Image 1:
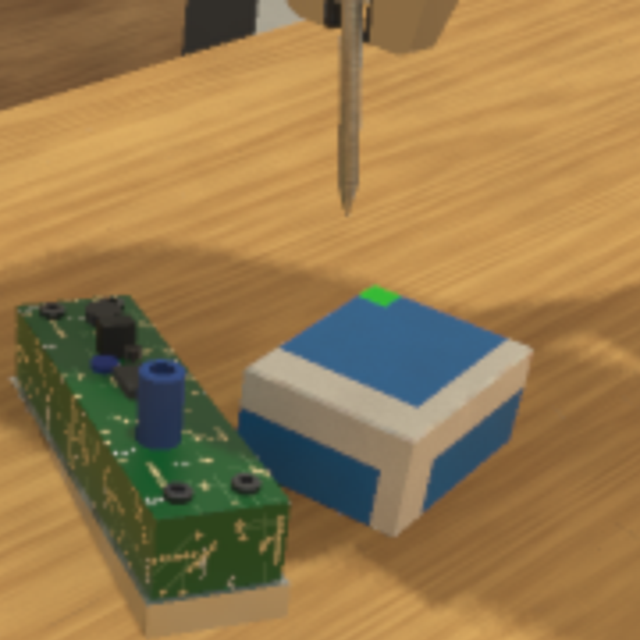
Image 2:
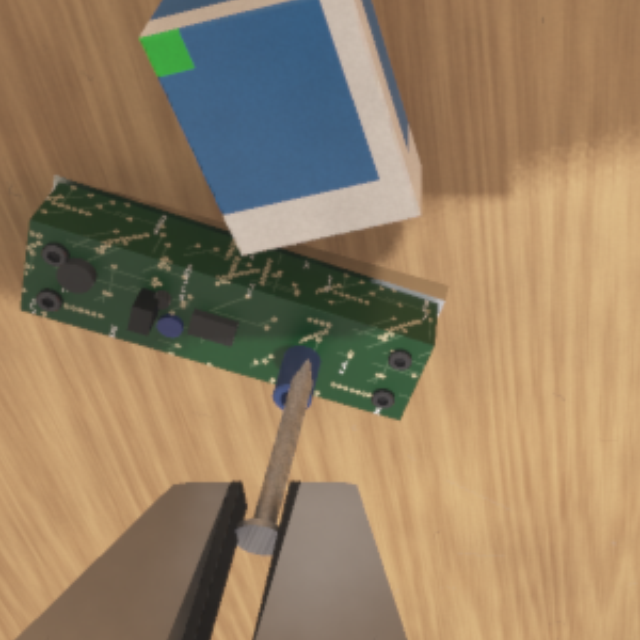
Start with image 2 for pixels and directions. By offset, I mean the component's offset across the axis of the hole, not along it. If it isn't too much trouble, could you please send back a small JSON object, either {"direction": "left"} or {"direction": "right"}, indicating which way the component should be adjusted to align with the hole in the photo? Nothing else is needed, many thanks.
{"direction": "left"}

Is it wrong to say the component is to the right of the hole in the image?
No

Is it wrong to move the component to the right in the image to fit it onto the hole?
Yes

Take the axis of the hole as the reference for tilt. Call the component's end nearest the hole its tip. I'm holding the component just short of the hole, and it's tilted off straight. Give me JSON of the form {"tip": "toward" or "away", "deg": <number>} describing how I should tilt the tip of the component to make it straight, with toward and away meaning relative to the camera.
{"tip": "away", "deg": 7}

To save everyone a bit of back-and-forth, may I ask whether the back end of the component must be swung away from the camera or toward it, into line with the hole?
Toward

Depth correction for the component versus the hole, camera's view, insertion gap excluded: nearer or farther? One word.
farther

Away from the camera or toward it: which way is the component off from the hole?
toward

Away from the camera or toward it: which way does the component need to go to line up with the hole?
away
